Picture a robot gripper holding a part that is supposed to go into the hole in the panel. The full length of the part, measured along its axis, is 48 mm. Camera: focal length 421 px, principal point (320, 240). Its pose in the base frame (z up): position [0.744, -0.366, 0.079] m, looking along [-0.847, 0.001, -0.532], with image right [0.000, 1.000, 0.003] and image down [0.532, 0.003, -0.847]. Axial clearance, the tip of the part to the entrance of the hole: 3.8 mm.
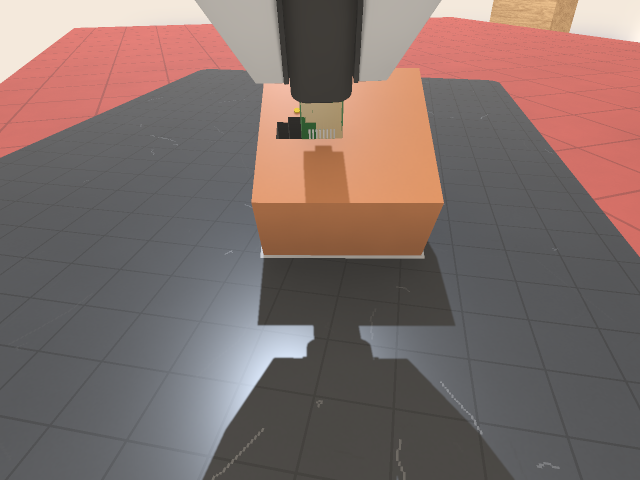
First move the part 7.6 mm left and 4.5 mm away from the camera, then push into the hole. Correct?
Yes. It's already straight, so go ahead.
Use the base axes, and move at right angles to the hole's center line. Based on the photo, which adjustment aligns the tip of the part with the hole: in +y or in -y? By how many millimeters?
7.8 mm -y
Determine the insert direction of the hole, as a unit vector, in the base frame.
[-0.46, 0.00, -0.89]
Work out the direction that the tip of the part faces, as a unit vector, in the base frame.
[-0.44, 0.02, -0.90]
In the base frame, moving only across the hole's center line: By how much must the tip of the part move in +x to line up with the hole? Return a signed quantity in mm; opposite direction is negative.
-3.8
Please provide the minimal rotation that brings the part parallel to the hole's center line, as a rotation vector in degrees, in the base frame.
[-1, 1, 0]
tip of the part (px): (321, 131)
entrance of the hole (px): (296, 130)
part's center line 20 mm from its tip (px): (320, 72)
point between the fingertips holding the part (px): (320, 74)
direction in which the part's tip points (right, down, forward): [0.01, 0.52, 0.85]
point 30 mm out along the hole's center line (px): (290, 40)
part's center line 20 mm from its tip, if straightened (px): (322, 73)
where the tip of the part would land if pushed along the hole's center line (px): (321, 140)
